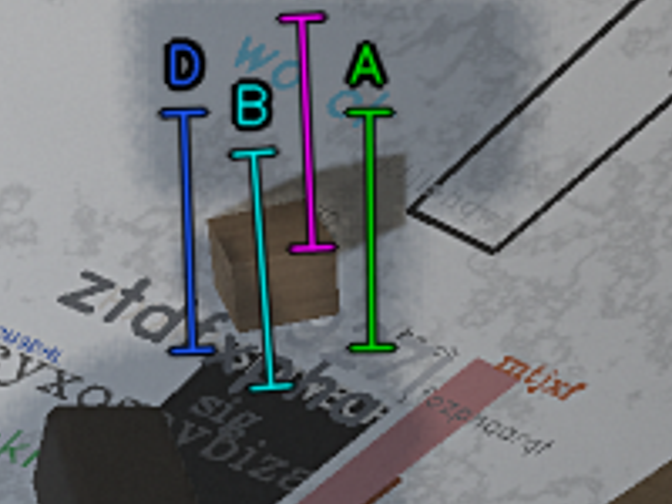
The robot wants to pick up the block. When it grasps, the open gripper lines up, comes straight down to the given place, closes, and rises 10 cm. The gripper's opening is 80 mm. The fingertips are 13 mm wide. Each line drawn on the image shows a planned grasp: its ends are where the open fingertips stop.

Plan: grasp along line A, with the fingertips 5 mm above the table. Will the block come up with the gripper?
No
